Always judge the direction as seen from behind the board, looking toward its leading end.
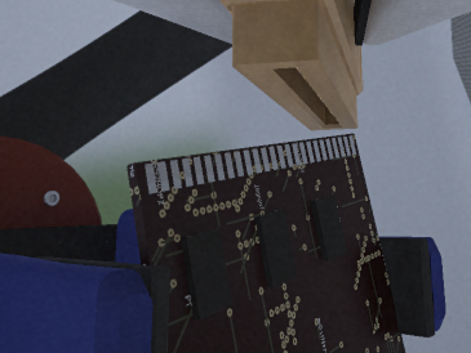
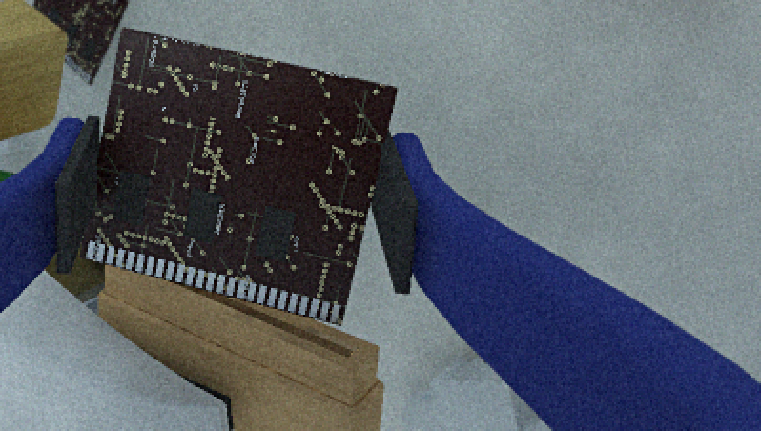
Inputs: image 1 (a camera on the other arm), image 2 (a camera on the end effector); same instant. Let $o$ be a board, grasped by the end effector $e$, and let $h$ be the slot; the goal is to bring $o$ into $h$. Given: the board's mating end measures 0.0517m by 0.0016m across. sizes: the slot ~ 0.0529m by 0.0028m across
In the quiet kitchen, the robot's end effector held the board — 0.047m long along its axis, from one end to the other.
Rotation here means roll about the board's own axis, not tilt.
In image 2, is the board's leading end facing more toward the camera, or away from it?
Away
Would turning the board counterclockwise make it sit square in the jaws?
Yes
